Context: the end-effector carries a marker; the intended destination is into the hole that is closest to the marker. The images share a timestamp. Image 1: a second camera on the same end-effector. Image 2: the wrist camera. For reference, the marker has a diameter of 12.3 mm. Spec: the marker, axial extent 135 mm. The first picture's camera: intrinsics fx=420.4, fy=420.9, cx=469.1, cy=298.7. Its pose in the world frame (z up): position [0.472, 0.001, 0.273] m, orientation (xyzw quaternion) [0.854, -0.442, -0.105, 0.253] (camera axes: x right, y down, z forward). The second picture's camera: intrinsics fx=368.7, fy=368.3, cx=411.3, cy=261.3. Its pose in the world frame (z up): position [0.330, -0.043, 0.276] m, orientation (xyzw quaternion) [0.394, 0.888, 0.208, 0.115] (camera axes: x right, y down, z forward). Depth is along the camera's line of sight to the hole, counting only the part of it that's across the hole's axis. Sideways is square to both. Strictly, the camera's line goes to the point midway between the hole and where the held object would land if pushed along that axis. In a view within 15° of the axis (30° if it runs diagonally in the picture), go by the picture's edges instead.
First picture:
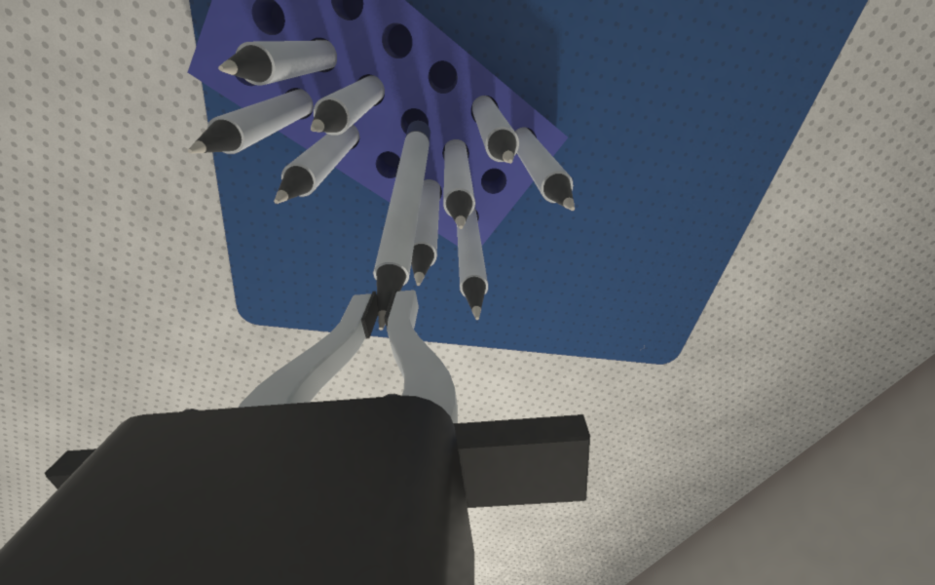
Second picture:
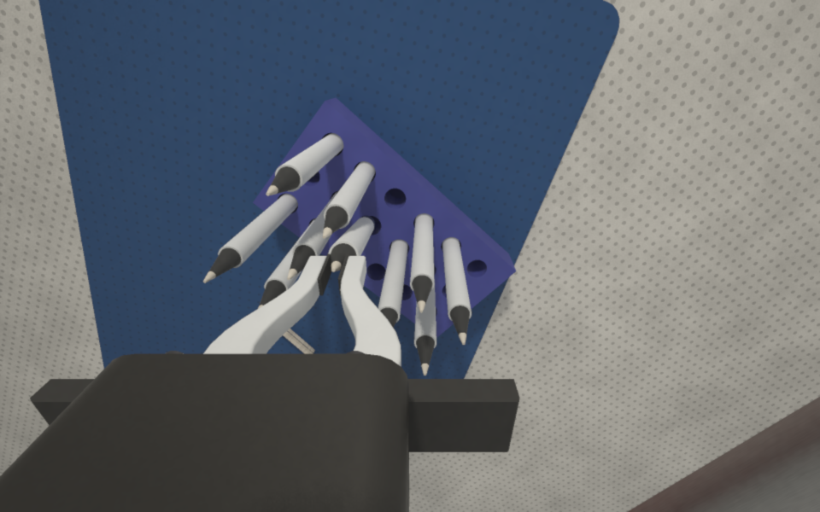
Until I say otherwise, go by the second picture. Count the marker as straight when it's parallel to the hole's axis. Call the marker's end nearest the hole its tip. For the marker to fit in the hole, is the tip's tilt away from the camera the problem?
Yes
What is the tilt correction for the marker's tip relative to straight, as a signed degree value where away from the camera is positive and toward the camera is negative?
-15°
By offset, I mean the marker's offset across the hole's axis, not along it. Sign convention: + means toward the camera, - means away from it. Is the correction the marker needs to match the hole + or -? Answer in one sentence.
The correction is -.
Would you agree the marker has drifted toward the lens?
Yes
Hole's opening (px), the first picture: (414,123)
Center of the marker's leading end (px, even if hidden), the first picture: (419,131)
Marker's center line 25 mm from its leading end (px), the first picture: (414,154)
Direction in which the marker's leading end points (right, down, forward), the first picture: [0.01, -0.73, 0.68]
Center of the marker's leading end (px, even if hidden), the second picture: (366,224)
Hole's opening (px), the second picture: (370,225)
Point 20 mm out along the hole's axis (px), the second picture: (366,236)
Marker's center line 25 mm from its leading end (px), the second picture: (363,228)
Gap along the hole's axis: 6 mm
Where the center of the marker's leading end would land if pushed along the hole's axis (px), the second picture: (367,221)
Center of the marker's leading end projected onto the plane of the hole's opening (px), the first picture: (419,129)
